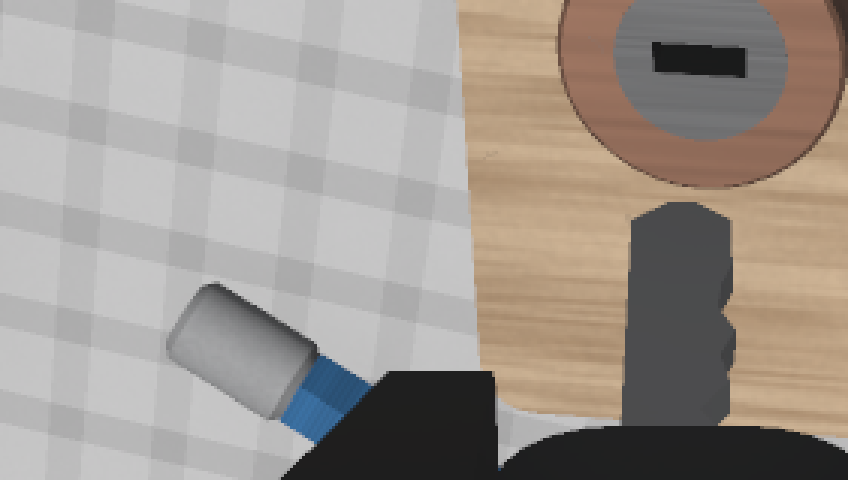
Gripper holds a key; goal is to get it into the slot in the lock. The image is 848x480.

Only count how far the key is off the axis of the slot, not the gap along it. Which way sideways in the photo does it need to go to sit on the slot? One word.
left
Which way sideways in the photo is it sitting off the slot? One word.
right
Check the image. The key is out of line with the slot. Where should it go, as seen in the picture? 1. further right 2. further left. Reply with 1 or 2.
2
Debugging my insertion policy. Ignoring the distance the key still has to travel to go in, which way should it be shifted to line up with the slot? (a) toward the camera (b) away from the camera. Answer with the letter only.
a
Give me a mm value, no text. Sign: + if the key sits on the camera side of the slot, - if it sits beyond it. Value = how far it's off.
-2
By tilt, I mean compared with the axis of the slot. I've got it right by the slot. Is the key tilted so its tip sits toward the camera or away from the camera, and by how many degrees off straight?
Tip away from the camera, 9.4°
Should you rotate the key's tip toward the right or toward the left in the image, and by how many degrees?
Toward the right, 6.7°
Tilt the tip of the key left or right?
Right
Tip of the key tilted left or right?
Left
